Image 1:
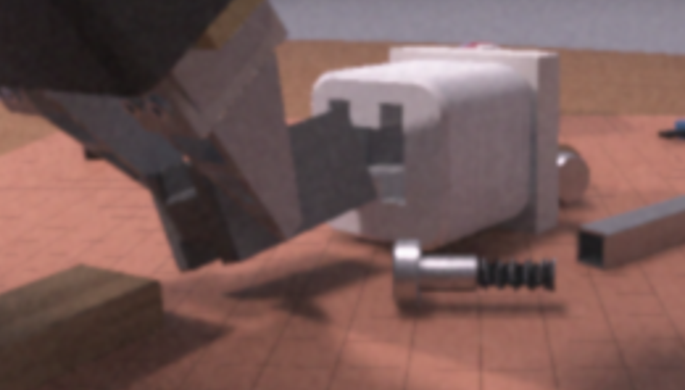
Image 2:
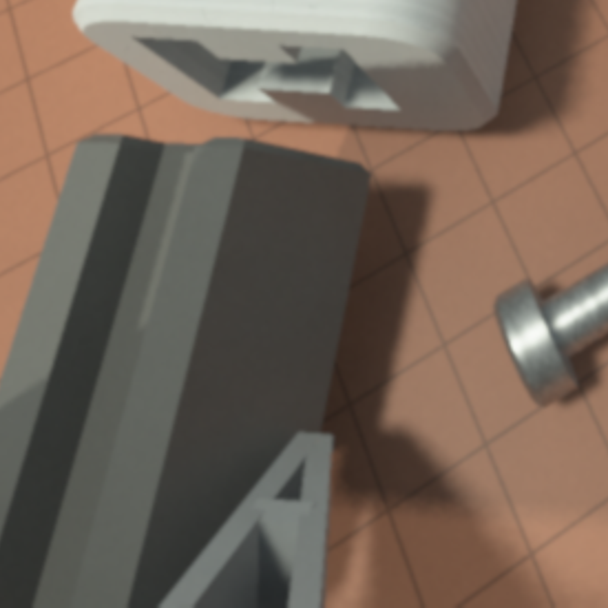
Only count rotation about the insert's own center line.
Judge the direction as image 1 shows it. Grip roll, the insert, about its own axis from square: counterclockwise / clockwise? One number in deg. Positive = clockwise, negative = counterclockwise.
-17
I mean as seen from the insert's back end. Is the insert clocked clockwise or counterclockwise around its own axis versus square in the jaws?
counterclockwise
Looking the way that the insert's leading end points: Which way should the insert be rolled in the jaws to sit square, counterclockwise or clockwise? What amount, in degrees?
clockwise, 17 degrees
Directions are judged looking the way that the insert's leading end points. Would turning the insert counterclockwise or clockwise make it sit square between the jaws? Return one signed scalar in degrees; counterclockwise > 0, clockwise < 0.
-17
